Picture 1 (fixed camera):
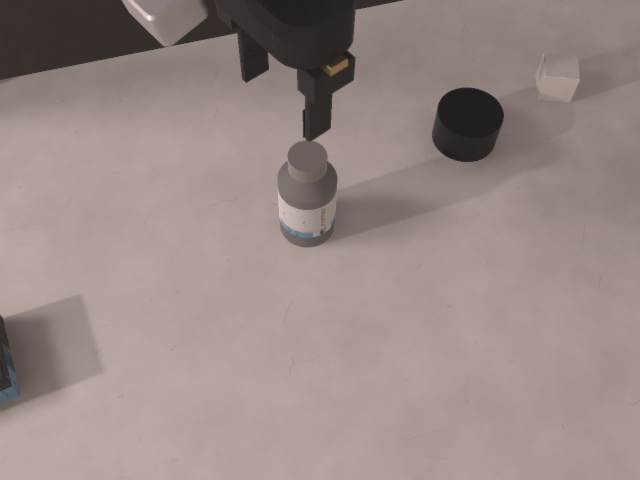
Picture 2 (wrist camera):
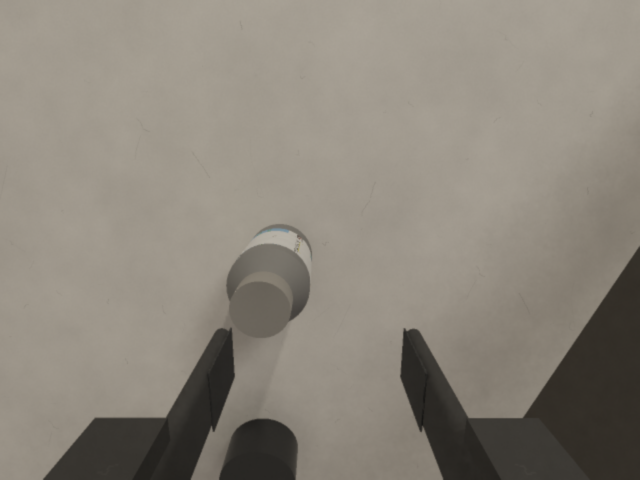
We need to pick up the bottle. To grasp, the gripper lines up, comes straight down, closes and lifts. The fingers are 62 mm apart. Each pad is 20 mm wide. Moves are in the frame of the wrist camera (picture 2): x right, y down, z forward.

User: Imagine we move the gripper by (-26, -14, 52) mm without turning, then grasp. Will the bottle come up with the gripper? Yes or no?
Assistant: Yes

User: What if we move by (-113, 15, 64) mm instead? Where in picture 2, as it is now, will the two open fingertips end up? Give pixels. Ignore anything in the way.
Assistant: (58, 341) and (171, 342)

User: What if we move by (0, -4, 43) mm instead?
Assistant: (255, 315) and (381, 315)

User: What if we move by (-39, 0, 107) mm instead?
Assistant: (215, 301) and (307, 301)

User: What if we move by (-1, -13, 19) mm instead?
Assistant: (241, 307) and (388, 307)

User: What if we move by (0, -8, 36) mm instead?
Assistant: (252, 311) and (383, 311)

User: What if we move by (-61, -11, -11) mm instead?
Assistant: (44, 329) and (229, 330)

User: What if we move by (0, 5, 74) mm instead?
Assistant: (265, 319) and (372, 320)
